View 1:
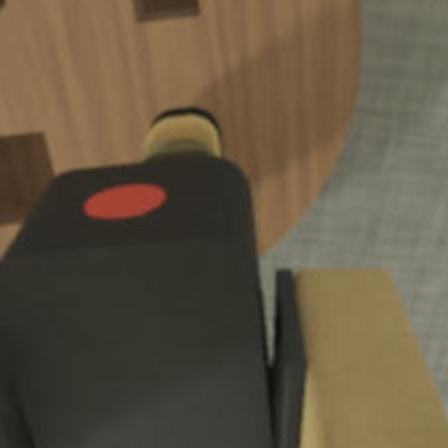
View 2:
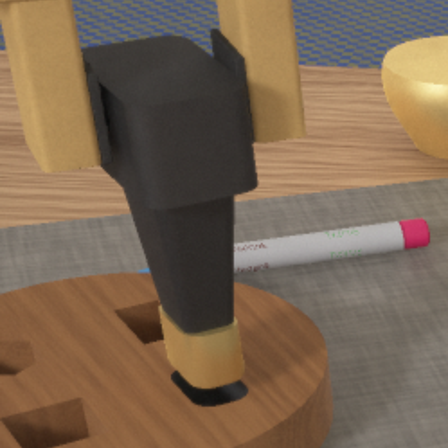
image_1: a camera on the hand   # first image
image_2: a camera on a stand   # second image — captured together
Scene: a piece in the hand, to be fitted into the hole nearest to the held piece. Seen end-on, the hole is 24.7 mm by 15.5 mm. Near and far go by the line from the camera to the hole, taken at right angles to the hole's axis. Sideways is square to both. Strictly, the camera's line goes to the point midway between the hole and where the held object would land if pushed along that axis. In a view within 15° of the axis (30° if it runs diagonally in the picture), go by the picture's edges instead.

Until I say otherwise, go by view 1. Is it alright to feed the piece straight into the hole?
Yes. It's lined up and straight, so guide it straight in.
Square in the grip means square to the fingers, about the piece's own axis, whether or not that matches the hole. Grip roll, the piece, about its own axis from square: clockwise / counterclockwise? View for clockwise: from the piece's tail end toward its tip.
counterclockwise
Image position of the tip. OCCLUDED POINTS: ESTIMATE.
[188, 171]
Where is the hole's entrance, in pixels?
[189, 162]
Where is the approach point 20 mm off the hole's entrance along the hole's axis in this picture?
[184, 196]
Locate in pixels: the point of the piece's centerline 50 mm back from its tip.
[169, 279]
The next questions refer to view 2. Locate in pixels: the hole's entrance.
[209, 383]
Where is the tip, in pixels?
[206, 366]
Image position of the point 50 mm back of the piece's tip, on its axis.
[178, 196]
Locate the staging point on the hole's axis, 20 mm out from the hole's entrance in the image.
[198, 318]
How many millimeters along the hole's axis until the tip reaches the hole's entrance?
5.3 mm
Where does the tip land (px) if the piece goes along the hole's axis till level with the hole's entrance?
[209, 383]
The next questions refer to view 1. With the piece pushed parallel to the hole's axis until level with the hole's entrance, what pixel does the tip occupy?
[189, 162]
